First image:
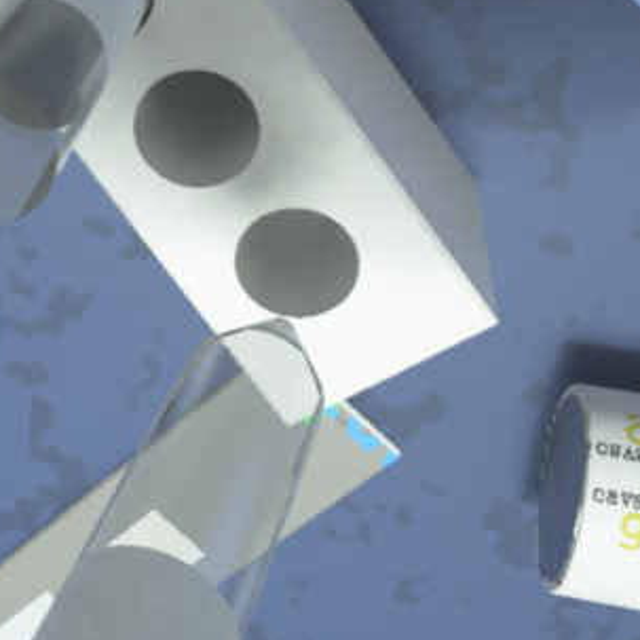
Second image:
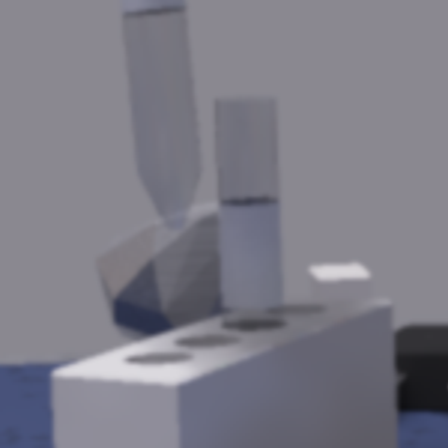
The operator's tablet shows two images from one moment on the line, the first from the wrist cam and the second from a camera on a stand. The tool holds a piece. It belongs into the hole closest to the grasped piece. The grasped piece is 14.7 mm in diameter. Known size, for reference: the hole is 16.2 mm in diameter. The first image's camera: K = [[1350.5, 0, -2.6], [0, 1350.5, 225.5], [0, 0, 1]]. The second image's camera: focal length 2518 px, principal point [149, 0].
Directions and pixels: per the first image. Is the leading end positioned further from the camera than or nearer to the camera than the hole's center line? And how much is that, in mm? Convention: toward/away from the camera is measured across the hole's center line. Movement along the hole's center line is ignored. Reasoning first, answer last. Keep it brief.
The first image: leading end at [280, 332], hole at [296, 264]
The second image: leading end at [175, 229], hole at [158, 358]
Let g be the gap along the axis, d the offset away from the first image's camera, and s the offset to the right in the first image
s ≈ -0.9 mm
In the first image it looks 7.7 mm out along the axis: 0.45 g + 0.89 d = 7.7
In the second image it looks 28.5 mm out along the axis: 0.98 g - 0.06 d - 0.17 s = 28.5
Solving: g = 28.6 mm, d = -5.8 mm
=> nearer, 5.8 mm
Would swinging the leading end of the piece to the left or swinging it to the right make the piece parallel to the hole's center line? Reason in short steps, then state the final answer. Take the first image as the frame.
Leading end at [280, 332]
30 mm back along its center line: [210, 485]
If it were straight, that would be at [259, 492]
The difference has a component of 49.3 px to the left
At about 11.12 px/mm, that's 49.3 / 11.12 = 4.4 mm
Its tail end leans asin(4.4 / 30) = 8° that way, so its leading end points to the right
=> left
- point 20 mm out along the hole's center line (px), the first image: [287, 339]
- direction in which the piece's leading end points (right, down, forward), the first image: [0.39, -0.41, 0.83]
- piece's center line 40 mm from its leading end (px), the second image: [158, 53]
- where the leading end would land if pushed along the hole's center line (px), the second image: [180, 355]
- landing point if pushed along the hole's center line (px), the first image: [294, 224]
